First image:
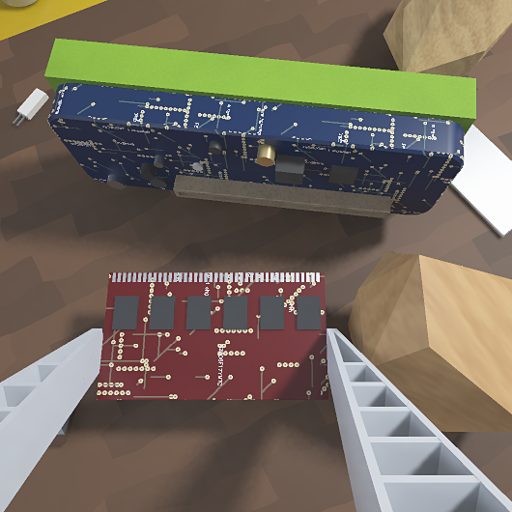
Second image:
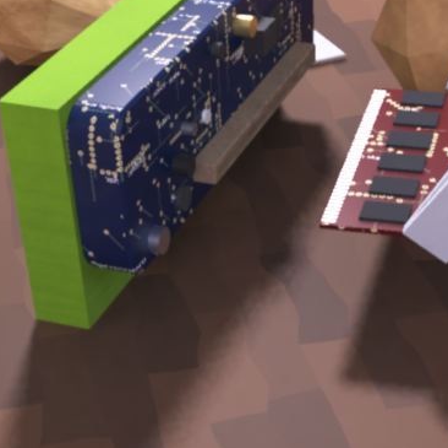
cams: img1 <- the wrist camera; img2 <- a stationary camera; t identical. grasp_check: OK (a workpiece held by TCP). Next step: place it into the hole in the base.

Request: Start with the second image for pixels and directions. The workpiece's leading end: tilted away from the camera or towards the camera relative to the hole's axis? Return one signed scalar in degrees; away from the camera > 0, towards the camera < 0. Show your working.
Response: Leading end at [349, 151]
20 mm back along its center line: [417, 157]
If it were straight, that would be at [415, 161]
The difference has a component of 1.5 px away from the camera
At about 0.75 px/mm, that's 1.5 / 0.75 = 2.0 mm
Its tail end leans asin(2.0 / 20) = 6° that way, so its leading end points towards the camera
Answer: -6
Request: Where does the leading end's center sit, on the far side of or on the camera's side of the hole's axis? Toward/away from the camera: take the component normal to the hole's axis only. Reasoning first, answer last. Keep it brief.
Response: The second image: leading end at [349, 151], hole at [270, 108]
The first image: leading end at [217, 272], hole at [280, 204]
Let g be the gap along the axis, d the offset away from the second image's camera, and s the offset downward in the second image
s ≈ 9.4 mm
In the second image it looks 24.3 mm out along the axis: 0.94 g + 0.33 d = 24.3
In the first image it looks -21.7 mm across the axis (right is positive): 0.9 d - 0.44 s = -21.7
Solving: g = 32.7 mm, d = -19.5 mm
Answer: camera's side
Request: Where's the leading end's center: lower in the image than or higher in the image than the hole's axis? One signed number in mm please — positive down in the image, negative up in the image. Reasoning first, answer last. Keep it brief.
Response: Leading end at [349, 151], hole at [270, 108]
Gap along the axis ≈ 32.6 mm
Pushed straight in, it lands at [244, 136]
Its miss has a component of 31.4 px down in the image
Scale that way ≈ 3.33 px/mm
Offset = 31.4 / 3.33 = 9.4 mm
Answer: +9.4
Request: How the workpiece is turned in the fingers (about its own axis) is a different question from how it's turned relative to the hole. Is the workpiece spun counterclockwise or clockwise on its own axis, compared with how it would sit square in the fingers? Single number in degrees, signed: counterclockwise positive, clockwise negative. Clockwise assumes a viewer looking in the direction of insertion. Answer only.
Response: 0
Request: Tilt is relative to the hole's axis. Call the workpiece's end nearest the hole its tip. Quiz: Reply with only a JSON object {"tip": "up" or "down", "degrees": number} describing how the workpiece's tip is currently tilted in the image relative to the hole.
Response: {"tip": "down", "degrees": 3}
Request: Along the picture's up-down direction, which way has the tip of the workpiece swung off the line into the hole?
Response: Downward
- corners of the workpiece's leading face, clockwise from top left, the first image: [114, 272], [319, 272], [319, 273], [116, 273]
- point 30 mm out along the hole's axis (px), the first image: [272, 273]
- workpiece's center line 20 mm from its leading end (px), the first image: [215, 322]
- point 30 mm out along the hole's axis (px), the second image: [362, 121]
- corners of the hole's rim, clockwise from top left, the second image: [313, 52], [313, 59], [219, 174], [219, 166]
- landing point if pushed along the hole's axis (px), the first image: [228, 198]
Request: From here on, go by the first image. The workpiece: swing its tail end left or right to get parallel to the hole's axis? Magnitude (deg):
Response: 7° left
